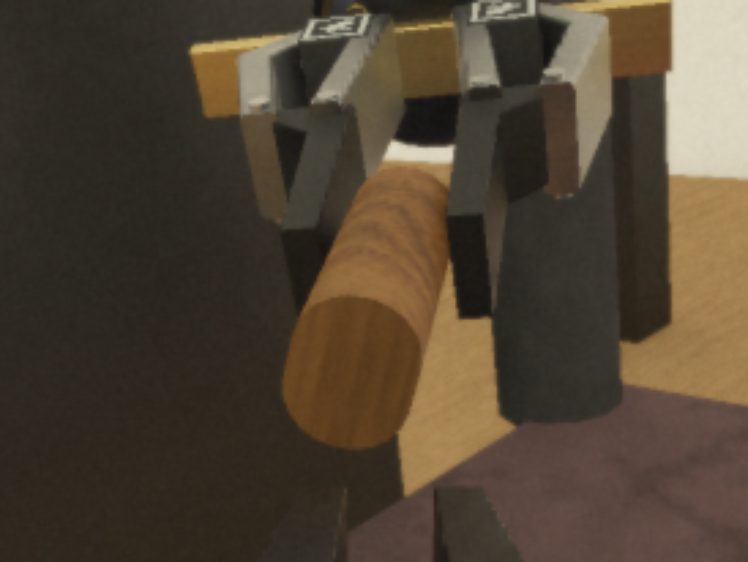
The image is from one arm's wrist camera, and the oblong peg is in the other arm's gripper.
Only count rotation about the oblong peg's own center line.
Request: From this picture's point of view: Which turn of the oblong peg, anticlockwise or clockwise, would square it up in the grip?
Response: anticlockwise
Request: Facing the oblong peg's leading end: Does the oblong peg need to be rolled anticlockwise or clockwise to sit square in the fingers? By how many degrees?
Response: anticlockwise, 20°
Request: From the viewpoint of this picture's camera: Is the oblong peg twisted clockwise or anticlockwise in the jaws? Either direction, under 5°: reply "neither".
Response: clockwise
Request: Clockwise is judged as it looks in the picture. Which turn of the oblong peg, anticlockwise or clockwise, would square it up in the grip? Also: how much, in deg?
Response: anticlockwise, 20°
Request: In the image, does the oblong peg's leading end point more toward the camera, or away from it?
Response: toward
